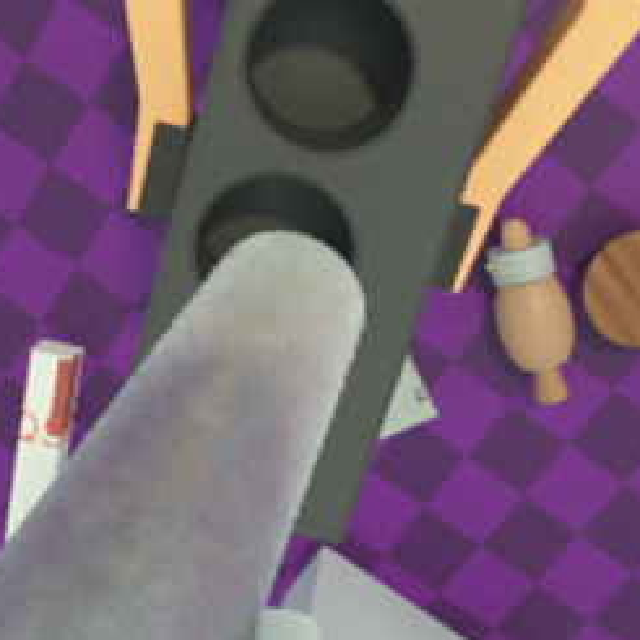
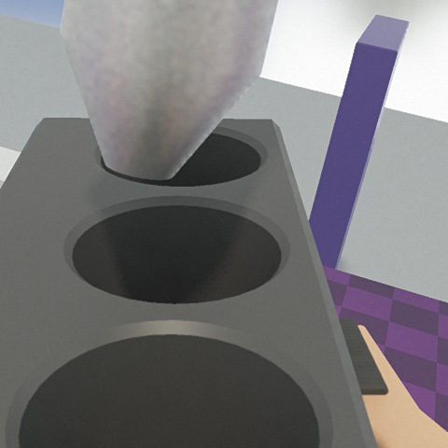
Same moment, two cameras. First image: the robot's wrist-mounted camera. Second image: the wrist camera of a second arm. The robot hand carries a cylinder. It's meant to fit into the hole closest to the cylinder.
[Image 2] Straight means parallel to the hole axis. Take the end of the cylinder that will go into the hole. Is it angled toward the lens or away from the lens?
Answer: Toward the lens
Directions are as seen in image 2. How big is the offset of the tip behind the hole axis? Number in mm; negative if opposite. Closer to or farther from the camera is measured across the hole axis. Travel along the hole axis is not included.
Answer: -2.1
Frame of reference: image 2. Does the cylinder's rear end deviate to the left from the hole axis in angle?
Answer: No
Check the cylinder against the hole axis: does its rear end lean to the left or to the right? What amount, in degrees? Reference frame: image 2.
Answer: 12° right
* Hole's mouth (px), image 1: [274, 256]
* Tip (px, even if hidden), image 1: [305, 271]
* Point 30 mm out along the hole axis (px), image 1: [275, 303]
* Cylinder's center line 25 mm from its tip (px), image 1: [275, 327]
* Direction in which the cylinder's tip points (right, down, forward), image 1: [0.17, -0.40, 0.90]
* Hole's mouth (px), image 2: [176, 242]
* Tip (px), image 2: [139, 169]
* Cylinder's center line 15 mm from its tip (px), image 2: [159, 64]
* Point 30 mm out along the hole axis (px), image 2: [176, 47]
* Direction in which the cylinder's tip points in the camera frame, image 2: [-0.20, 0.94, 0.29]
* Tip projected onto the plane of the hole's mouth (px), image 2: [141, 249]
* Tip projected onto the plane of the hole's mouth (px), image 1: [303, 252]
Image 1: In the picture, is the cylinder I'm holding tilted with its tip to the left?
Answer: No
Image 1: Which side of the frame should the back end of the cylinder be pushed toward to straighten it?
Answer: Right
